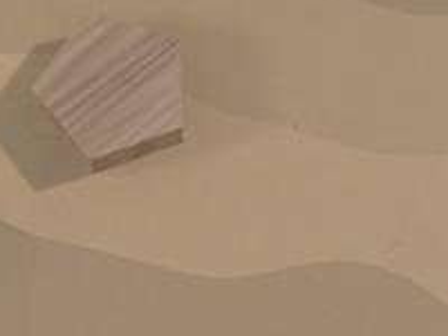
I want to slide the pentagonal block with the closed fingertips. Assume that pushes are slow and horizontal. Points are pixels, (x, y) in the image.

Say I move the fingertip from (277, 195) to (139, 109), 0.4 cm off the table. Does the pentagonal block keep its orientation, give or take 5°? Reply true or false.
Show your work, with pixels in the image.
In the image, it goes mostly left.
The center of mass is at (115, 92). Projected to the push's height, it's at (116, 96).
The push's line passes through the center of mass.
Pushing left, through the center of mass, slides it with almost no turn.
Answer: true
